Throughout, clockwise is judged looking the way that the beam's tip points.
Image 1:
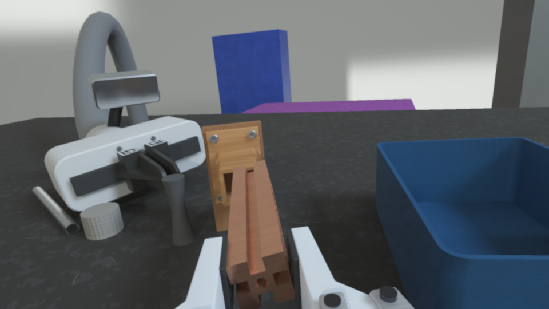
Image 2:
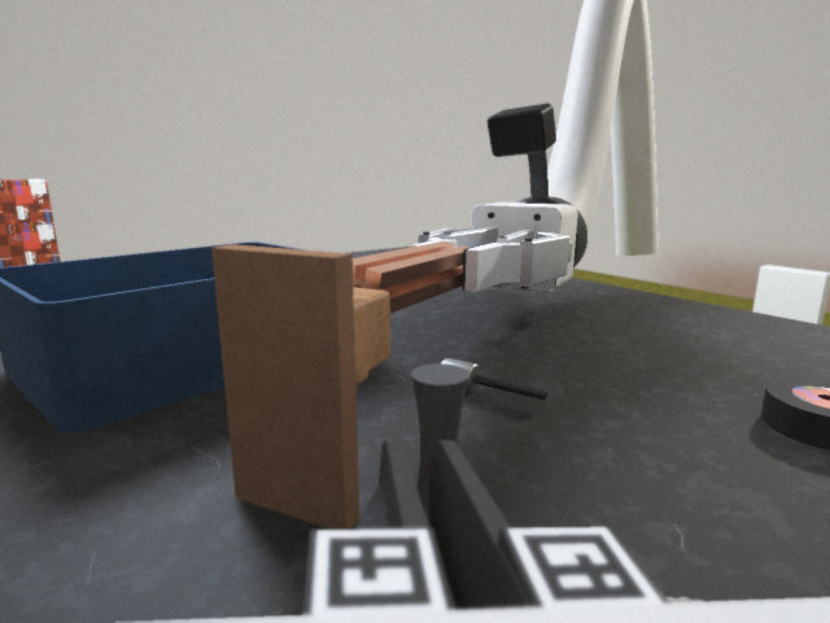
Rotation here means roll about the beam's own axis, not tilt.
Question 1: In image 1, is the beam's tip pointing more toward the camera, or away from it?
away

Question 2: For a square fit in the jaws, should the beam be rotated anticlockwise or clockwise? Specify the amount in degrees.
9.4° clockwise

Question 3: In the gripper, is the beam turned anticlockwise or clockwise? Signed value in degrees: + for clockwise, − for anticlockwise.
-9.4
